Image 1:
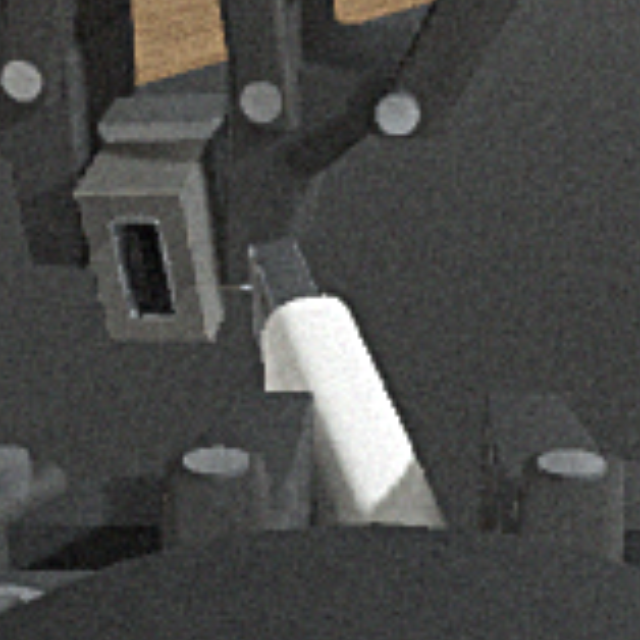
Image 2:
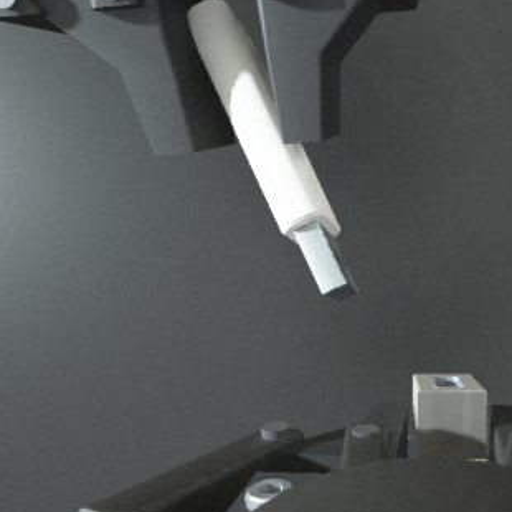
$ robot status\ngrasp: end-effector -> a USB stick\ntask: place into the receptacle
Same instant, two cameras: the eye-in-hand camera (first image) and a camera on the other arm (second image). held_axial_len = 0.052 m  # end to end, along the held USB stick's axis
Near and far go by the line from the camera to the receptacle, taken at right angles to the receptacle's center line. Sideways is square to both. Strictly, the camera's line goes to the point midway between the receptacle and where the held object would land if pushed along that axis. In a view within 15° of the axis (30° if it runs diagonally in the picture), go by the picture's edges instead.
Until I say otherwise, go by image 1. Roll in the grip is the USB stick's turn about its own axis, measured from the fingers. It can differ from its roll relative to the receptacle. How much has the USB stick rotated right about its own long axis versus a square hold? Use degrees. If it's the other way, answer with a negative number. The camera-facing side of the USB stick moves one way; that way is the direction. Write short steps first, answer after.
Across its tip, its midline runs from [250, 291] to [294, 283]
Square in the fingers, that would run from [250, 291] to [294, 282]
So it's rolled about 2° right
Final answer: 2
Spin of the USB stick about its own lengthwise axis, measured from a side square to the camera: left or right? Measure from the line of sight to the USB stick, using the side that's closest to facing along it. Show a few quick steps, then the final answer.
Across its tip, its midline runs from [250, 291] to [294, 283]
Square to the camera, that would run from [251, 295] to [293, 278]
So it's rolled about 15° right
Final answer: Right
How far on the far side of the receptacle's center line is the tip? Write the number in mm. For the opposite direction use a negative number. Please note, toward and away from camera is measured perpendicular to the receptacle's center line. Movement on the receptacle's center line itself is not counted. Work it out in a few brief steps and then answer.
Image 1: tip at [272, 287], receptacle at [144, 270]
Image 2: tip at [342, 294], receptacle at [447, 381]
Let g be the gap along the axis, d the offset away from image 1's camera, and s the offset to the right in image 1
s ≈ 13.2 mm
In image 1 it looks -4.3 mm out along the axis: 0.58 g + 0.81 d - 0.05 s = -4.3
In image 2 it looks 15.3 mm out along the axis: 0.99 g + 0.15 d + 0.06 s = 15.3
Solving: g = 17.2 mm, d = -16.8 mm
Final answer: -16.8
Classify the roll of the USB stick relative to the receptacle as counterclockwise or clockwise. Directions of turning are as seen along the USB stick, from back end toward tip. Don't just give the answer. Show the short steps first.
Across its tip, its midline runs from [250, 291] to [294, 283]
Matched to the receptacle, that would run from [251, 293] to [294, 281]
So it's rolled about 6° clockwise
Final answer: Clockwise
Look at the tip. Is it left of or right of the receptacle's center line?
Right
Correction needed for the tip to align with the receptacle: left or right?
Left
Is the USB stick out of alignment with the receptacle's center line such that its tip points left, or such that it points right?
Left
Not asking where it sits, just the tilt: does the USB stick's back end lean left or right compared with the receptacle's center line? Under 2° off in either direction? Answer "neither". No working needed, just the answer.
Right
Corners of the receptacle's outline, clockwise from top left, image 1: [111, 221], [155, 220], [175, 316], [133, 317]
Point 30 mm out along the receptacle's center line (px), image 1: [62, 428]
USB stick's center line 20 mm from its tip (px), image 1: [329, 423]
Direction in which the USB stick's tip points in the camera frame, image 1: [-0.31, -0.64, 0.70]
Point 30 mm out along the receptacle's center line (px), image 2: [448, 226]
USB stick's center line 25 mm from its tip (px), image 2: [283, 166]
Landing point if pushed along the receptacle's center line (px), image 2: [343, 389]
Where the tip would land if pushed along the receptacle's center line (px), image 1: [302, 205]
